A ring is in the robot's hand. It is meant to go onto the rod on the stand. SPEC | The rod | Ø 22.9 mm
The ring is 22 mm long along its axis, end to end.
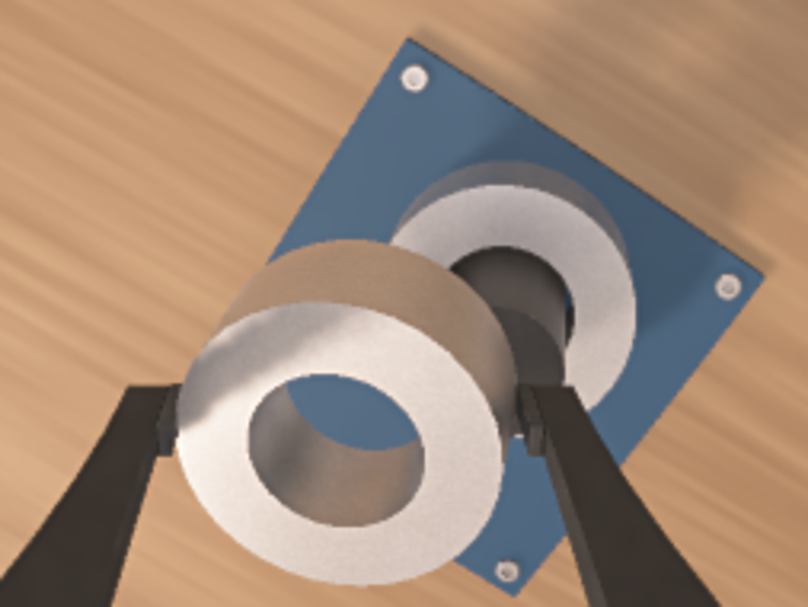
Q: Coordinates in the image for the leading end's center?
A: (364, 380)

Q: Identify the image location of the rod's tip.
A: (494, 374)

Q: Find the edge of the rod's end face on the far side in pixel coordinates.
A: (475, 436)

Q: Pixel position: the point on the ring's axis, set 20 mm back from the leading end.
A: (337, 447)

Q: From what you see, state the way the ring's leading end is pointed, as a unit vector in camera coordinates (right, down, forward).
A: [0.21, -0.50, 0.84]

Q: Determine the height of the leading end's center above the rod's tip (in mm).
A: 5.1 mm

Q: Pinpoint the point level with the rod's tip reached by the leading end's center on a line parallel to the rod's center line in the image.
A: (369, 368)

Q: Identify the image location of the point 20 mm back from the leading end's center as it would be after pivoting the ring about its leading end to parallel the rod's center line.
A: (344, 431)

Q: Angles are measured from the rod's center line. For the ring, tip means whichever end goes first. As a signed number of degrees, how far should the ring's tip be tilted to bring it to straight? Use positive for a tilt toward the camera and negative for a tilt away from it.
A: -8.5°

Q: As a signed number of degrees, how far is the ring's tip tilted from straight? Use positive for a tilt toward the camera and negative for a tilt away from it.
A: +8.5°

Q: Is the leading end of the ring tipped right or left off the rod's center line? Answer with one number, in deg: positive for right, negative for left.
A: 1.3

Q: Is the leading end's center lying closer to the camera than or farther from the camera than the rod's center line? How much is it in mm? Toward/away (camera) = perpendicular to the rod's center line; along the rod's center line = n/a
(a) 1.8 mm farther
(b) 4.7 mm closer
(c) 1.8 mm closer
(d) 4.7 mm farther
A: d
